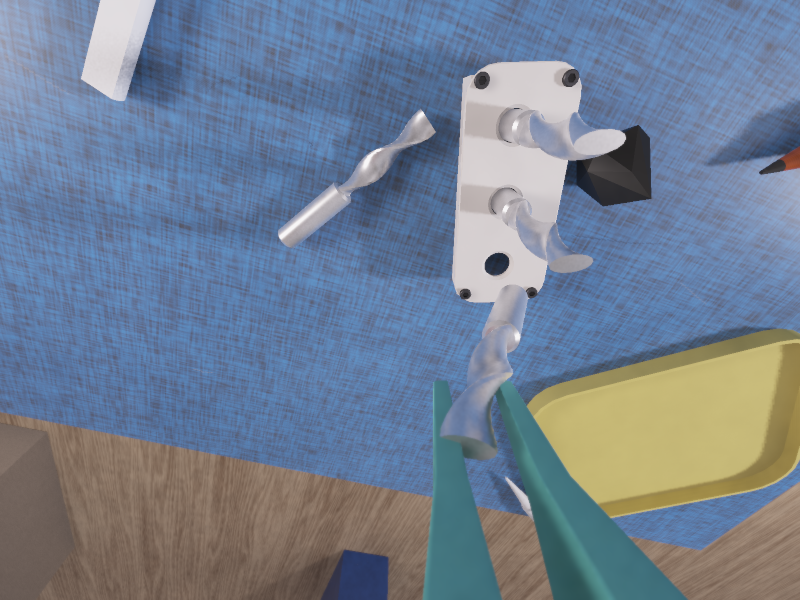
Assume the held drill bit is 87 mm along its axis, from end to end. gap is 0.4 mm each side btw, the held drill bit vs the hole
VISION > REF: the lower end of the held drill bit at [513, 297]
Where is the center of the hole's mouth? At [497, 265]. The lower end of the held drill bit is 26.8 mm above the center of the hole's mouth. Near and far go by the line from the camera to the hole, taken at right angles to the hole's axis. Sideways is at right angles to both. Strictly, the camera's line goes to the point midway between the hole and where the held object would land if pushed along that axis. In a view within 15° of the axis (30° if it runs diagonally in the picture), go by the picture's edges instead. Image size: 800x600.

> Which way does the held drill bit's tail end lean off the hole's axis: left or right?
left

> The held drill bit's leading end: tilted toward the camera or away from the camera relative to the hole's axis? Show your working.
Leading end at [513, 297]
50 mm back along its center line: [494, 354]
If it were straight, that would be at [563, 382]
The difference has a component of 43.5 px toward the camera
At about 2.7 px/mm, that's 43.5 / 2.7 = 16.1 mm
Its tail end leans asin(16.1 / 50) = 19° that way, so its leading end points away from the camera
Answer: away

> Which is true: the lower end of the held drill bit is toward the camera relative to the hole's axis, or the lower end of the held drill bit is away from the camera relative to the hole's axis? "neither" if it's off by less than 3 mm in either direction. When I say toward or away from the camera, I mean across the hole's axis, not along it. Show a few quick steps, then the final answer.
Leading end at [513, 297], hole at [497, 265]
Gap along the axis ≈ 26.8 mm
Pushed straight in, it lands at [497, 269]
Its miss has a component of 2.9 px away from the camera
Scale that way ≈ 1.87 px/mm
Offset = 2.9 / 1.87 = 1.6 mm
Answer: neither

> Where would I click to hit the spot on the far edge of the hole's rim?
[503, 275]

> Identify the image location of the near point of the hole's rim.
[491, 255]

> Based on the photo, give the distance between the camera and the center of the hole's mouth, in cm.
17.1 cm

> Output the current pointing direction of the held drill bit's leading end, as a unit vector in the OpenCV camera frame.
[0.38, -0.34, 0.86]
